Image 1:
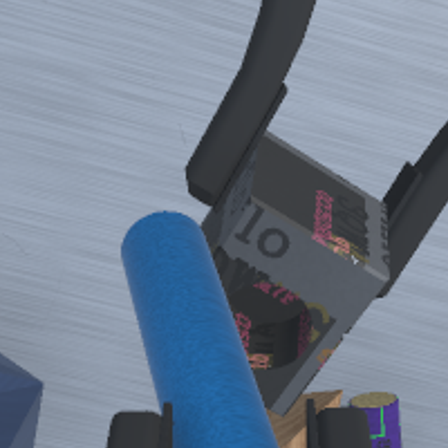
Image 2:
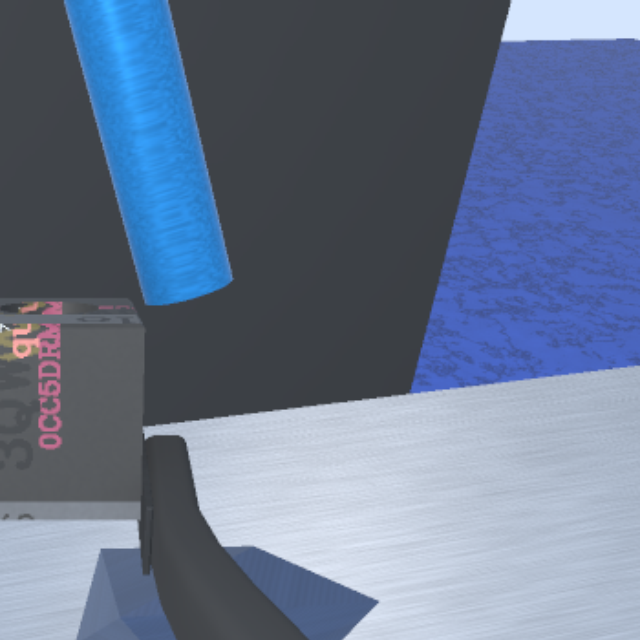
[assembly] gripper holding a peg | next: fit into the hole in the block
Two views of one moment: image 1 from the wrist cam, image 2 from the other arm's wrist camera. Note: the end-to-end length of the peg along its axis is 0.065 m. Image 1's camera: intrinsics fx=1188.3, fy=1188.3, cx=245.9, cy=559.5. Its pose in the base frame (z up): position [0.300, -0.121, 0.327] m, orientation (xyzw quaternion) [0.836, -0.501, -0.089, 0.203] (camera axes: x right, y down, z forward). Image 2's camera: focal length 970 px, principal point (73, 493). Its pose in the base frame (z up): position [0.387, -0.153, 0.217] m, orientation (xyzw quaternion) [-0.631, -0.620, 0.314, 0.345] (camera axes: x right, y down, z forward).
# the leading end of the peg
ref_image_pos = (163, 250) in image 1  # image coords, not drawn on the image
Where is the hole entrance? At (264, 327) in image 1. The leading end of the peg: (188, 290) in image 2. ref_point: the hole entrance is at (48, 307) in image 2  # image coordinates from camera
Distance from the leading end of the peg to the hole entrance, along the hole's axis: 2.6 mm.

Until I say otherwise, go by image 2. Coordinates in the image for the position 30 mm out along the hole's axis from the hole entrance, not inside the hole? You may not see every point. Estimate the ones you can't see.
(47, 55)
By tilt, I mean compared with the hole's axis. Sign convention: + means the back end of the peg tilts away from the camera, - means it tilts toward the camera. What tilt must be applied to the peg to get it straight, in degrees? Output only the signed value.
+4
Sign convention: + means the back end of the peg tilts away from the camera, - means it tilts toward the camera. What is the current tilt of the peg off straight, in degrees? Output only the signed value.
-4
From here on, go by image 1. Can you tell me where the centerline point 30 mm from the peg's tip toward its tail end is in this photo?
(206, 391)
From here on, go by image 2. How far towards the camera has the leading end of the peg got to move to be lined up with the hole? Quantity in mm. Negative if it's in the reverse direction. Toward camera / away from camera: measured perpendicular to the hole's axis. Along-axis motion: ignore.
-3.1
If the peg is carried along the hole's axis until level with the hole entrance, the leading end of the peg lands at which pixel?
(187, 311)
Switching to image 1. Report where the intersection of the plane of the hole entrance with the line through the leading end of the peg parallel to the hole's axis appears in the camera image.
(166, 241)
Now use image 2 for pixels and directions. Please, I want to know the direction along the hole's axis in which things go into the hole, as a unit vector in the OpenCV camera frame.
[0.00, 0.95, 0.30]
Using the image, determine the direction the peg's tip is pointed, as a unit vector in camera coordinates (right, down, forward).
[0.28, 0.89, 0.35]
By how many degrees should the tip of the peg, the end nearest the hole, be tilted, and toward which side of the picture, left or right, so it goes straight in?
16° to the left
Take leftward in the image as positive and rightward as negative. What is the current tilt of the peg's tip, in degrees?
-16°
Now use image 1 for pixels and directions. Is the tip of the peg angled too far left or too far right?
Too far left
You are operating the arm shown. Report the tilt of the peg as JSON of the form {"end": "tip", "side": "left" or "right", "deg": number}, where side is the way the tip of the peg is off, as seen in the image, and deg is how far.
{"end": "tip", "side": "left", "deg": 17}
